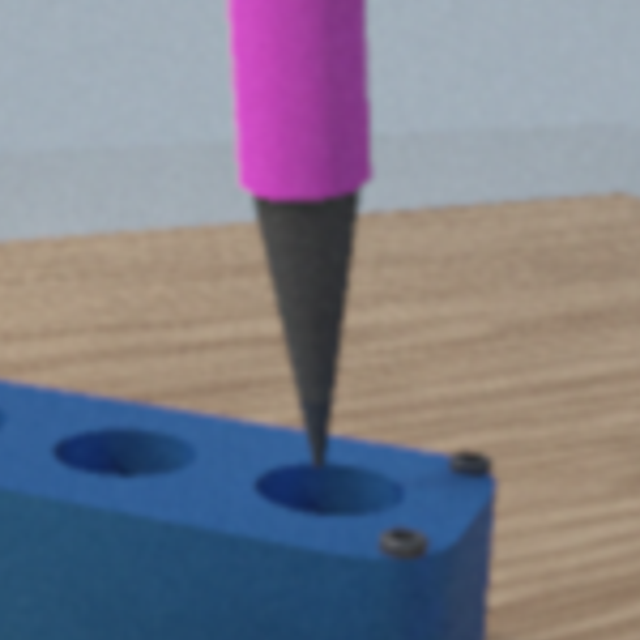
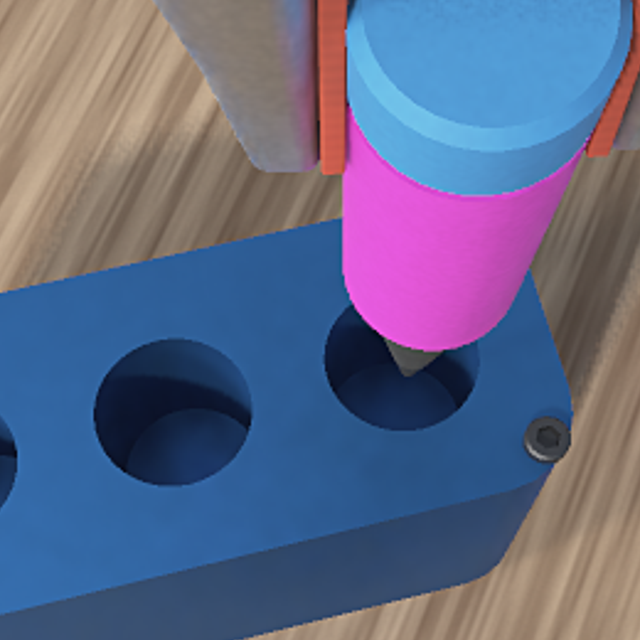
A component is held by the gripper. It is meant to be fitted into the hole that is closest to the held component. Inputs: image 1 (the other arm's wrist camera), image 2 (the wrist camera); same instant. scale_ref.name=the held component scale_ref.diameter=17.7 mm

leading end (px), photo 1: x=319, y=464
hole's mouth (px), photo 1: x=329, y=488
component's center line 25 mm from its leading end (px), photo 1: x=311, y=298
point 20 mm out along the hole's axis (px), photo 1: x=337, y=354
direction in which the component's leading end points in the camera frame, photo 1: [0.06, 0.95, 0.32]
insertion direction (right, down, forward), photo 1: [-0.04, 0.98, 0.20]
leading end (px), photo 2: x=408, y=370
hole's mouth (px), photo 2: x=401, y=358
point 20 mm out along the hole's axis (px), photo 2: x=410, y=291
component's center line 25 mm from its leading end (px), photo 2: x=420, y=315
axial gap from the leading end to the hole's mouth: 4.8 mm
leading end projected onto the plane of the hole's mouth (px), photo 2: x=405, y=384
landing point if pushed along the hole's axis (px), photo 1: x=317, y=496
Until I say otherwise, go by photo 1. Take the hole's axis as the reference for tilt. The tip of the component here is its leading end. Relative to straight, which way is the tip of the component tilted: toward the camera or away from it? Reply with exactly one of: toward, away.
away
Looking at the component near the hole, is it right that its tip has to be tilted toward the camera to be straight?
Yes
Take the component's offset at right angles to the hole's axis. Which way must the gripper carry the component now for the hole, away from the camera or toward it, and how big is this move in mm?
Away from the camera, 3.6 mm.
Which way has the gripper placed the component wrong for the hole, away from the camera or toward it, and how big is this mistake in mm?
Toward the camera, 3.6 mm.
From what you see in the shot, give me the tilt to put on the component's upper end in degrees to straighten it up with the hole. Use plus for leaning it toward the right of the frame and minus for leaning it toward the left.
5°
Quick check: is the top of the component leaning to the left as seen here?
Yes.
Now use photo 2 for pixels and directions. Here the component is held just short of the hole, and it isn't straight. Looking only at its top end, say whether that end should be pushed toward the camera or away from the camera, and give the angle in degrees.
Away from the camera, 9°
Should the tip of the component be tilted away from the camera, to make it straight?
No
